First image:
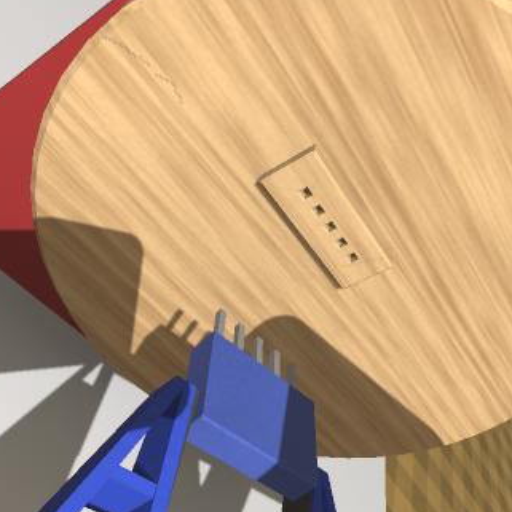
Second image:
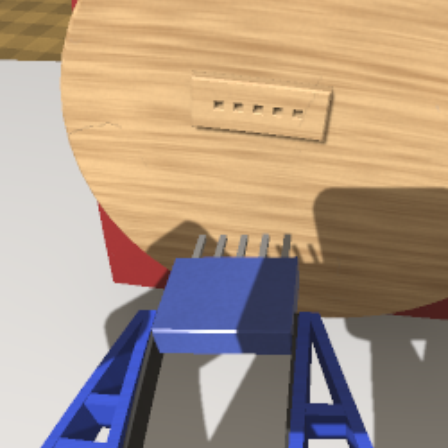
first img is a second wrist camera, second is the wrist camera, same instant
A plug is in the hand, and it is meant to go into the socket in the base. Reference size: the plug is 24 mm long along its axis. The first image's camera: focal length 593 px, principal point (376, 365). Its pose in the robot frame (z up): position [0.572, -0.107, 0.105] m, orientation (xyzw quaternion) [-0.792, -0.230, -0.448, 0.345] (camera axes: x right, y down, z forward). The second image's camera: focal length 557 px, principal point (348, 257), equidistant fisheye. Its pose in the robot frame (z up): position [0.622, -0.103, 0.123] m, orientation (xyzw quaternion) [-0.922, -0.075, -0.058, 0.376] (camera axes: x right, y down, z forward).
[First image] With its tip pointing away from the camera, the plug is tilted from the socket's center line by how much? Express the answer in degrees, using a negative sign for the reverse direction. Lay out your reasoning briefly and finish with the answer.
If it were straight, the plug would be seen about 45° from end-on
It's seen about 38° from end-on
Its tail end leans 45 - 38 = 7° toward the camera, so its tip points away from the camera
Answer: 7
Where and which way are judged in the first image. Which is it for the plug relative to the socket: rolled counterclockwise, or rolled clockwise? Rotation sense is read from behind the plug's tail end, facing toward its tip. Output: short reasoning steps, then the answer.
Across its tip, its midline runs from (218, 310) to (293, 366)
Matched to the socket, that would run from (224, 305) to (287, 370)
So it's rolled about 9° counterclockwise
Answer: counterclockwise
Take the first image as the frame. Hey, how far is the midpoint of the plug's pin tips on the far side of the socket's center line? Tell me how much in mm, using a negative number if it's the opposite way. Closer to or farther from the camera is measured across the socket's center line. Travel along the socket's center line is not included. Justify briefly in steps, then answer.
The first image: tip at (257, 339), socket at (329, 227)
The second image: tip at (244, 237), socket at (258, 110)
Let g be the gap along the axis, d the offset away from the first image's camera, and s the offset to the right in the first image
s ≈ -8.1 mm
In the first image it looks 17.6 mm out along the axis: 0.55 g + 0.84 d + 0.06 s = 17.6
In the second image it looks 2.7 mm across the axis (right is positive): 0.82 d + 0.57 s = 2.7
Solving: g = 19.3 mm, d = 8.9 mm
Answer: 8.9
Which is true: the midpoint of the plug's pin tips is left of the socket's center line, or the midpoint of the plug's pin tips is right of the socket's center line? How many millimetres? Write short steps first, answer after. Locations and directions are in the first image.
Tip at (257, 339), socket at (329, 227)
Gap along the axis ≈ 19.6 mm
Pushed straight in, it lands at (274, 261)
Its miss has a component of 49.0 px left
Scale that way ≈ 6.02 px/mm
Offset = 49.0 / 6.02 = 8.1 mm
Answer: left, 8.1 mm
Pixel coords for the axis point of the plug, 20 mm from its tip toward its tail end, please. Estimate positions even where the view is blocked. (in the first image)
(252, 439)
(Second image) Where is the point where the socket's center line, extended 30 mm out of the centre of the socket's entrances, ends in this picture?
(230, 226)
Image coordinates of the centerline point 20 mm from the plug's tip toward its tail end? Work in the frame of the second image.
(225, 323)
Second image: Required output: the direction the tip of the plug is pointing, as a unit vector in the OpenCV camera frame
[-0.01, -0.61, 0.79]
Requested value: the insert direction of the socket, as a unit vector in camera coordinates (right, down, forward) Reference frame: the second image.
[0.00, -0.72, 0.69]
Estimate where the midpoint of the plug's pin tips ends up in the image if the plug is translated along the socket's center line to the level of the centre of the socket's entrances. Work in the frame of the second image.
(259, 164)
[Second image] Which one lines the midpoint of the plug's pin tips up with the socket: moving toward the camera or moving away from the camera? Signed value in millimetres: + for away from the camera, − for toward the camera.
-11.8
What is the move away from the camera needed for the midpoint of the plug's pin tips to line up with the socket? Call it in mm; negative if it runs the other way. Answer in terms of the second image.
-11.8
